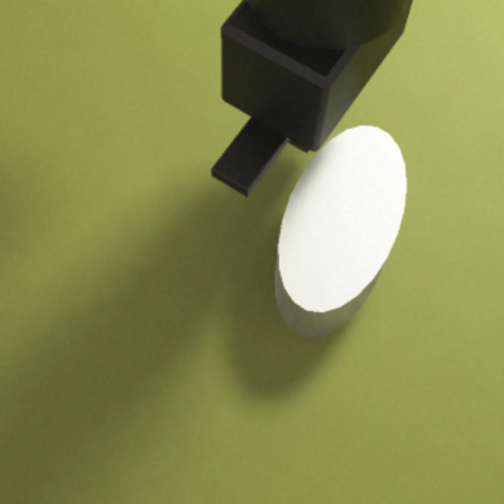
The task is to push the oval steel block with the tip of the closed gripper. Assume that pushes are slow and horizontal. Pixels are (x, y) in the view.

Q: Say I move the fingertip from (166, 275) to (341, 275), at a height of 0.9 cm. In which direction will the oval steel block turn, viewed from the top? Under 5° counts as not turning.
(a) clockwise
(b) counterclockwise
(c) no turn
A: b

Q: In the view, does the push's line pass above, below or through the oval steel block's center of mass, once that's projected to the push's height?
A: Below it

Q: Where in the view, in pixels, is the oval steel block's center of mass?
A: (338, 231)

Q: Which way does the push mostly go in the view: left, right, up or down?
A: right
